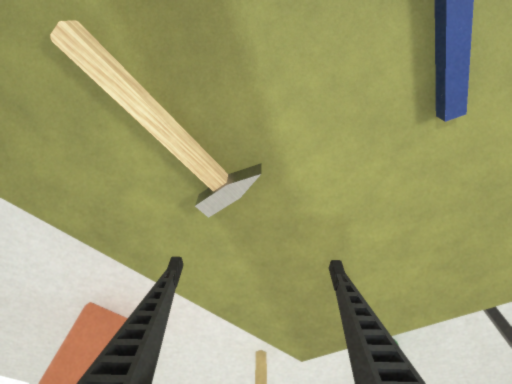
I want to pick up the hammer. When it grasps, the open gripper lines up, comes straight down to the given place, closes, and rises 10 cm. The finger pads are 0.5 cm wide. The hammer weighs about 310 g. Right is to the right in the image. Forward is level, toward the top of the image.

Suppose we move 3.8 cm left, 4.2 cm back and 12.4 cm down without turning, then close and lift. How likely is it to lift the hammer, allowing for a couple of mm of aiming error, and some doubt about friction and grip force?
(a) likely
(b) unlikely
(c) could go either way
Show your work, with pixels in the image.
Open fingertips: (184, 191) and (261, 192)
Their height above the table: 2.6 cm
Way in: clear.
Between the pads: nothing. They close 0.4 cm short of it.
Answer: b
